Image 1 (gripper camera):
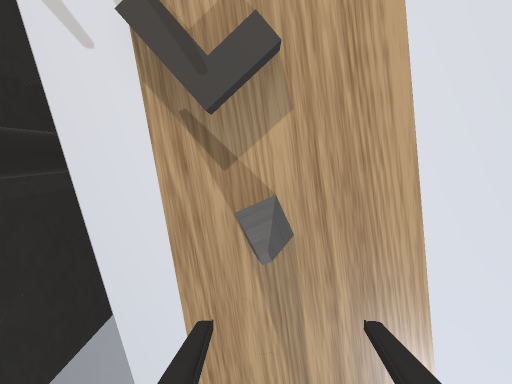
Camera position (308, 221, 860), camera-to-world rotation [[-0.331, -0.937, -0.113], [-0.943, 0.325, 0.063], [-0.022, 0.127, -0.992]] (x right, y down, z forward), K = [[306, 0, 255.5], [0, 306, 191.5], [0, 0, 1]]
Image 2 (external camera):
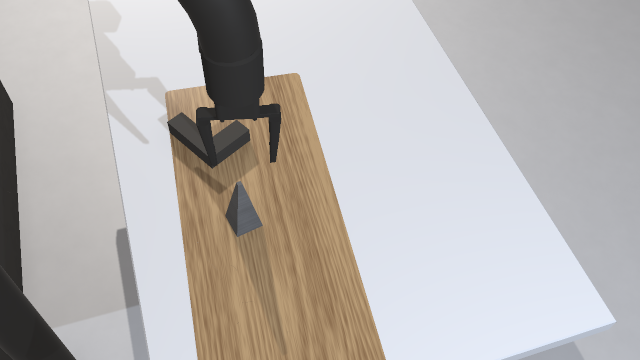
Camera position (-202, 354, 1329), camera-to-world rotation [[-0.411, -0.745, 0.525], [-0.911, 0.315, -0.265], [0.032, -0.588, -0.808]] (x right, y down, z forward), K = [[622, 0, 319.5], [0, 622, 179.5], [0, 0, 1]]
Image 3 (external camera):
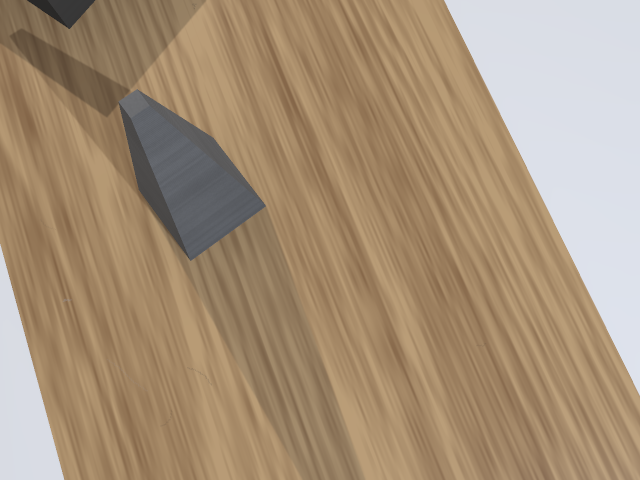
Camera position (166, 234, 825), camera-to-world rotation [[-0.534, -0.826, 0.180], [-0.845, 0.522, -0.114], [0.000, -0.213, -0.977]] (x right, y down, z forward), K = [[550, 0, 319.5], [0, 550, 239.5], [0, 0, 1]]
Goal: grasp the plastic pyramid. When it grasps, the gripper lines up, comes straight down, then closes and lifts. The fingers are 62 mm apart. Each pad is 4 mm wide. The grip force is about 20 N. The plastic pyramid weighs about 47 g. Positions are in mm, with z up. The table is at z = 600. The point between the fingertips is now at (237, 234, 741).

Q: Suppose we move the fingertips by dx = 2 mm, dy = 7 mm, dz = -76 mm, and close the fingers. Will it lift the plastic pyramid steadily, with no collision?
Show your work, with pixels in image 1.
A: Open fingertips: (220, 260) and (314, 260)
Their height above the table: 65 mm
Way in: clear.
The fingers overlap it by 7 mm from their tips.
They meet a corner or a slope.
That's too steep for friction to hold.
Answer: No
